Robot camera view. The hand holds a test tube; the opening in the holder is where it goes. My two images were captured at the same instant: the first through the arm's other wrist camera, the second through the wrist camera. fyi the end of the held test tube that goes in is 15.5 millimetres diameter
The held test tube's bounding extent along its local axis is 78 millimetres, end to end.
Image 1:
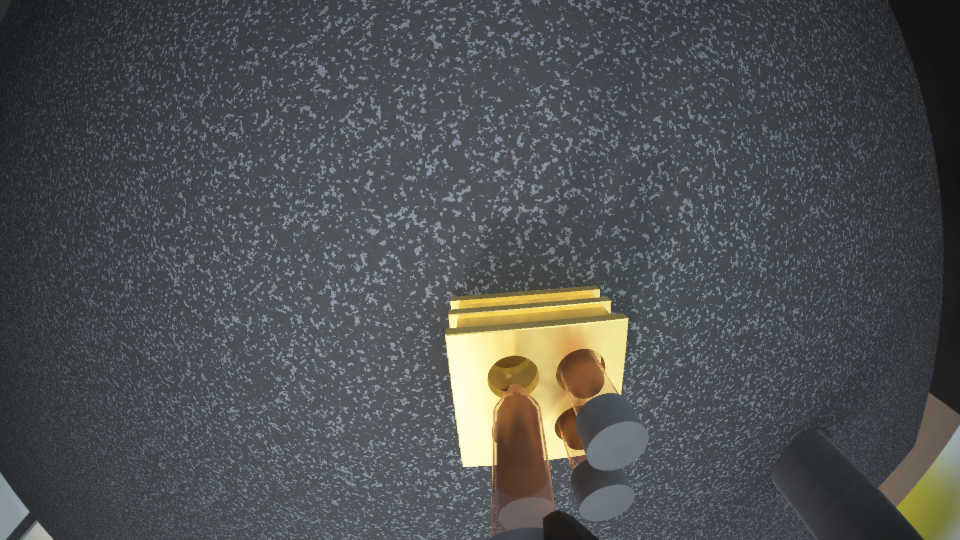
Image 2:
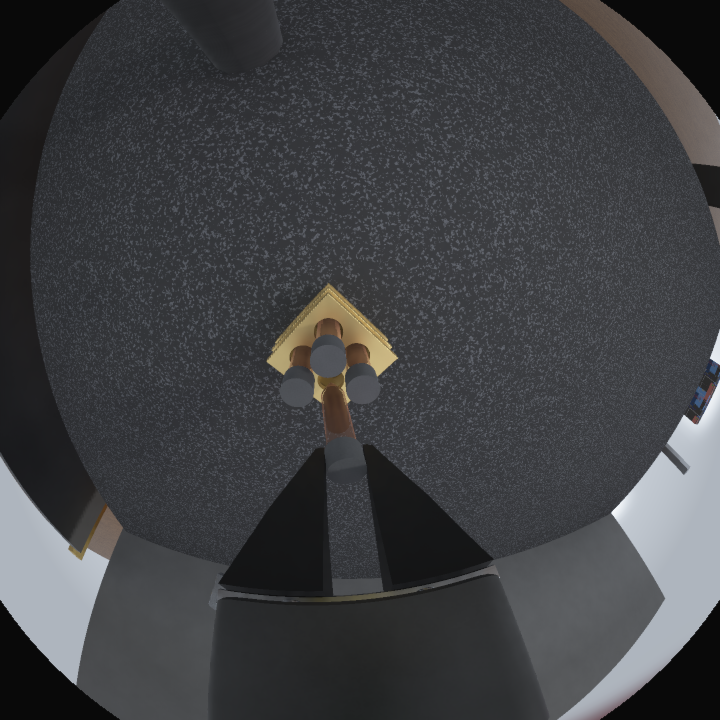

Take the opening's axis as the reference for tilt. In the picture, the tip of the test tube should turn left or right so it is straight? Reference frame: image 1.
left
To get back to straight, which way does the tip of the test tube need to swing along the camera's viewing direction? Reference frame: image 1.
Away from the camera
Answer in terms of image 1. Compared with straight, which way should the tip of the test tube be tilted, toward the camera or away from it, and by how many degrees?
Away from the camera, 3°
